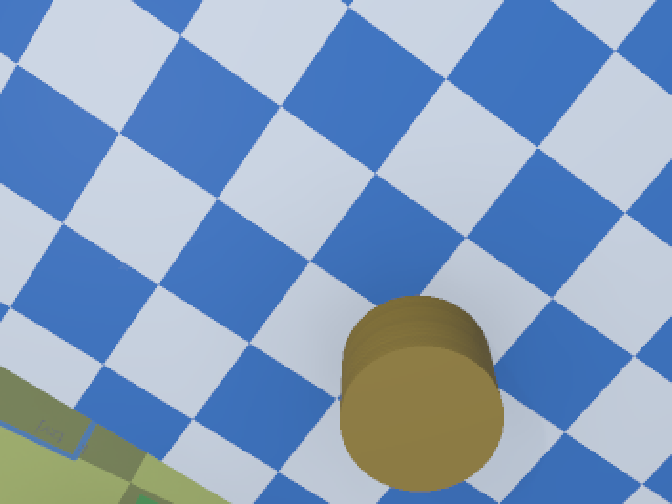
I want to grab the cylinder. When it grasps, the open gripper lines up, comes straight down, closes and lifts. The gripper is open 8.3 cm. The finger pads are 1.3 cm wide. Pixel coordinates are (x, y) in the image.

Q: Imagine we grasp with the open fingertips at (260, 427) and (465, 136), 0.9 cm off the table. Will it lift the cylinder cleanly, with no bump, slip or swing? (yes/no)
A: no
